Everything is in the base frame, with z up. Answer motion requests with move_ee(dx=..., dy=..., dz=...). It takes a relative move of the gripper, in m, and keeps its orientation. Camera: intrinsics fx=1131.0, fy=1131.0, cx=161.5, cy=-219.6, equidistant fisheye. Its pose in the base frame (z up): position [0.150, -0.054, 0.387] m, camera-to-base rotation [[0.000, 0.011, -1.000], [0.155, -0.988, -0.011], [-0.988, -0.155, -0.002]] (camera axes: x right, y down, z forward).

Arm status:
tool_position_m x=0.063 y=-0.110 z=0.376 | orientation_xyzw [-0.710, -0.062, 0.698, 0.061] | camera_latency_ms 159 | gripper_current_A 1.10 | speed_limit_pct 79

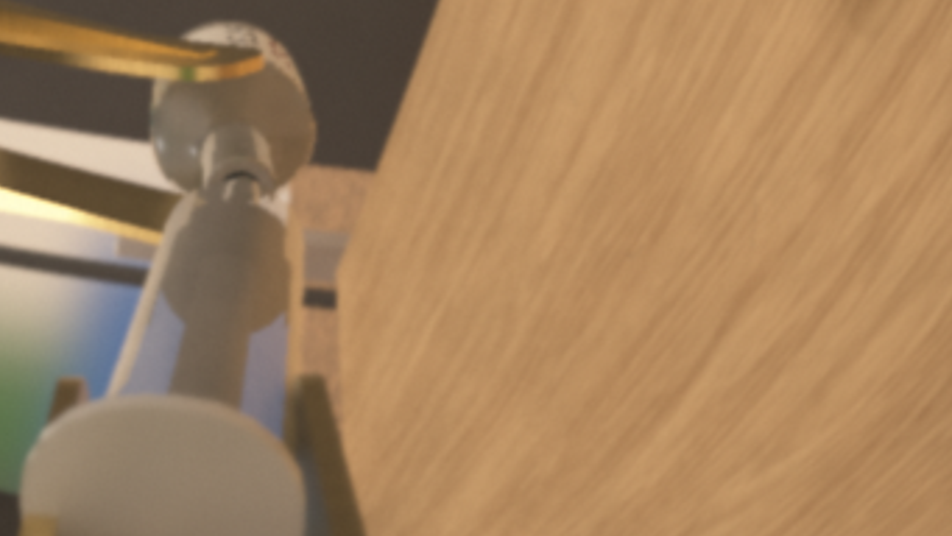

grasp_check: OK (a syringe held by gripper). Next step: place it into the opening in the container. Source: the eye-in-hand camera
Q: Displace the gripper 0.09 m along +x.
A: move_ee(dx=0.090, dy=0.000, dz=0.000)
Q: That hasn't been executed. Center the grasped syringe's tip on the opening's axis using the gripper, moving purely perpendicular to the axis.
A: move_ee(dx=0.000, dy=-0.003, dz=-0.001)
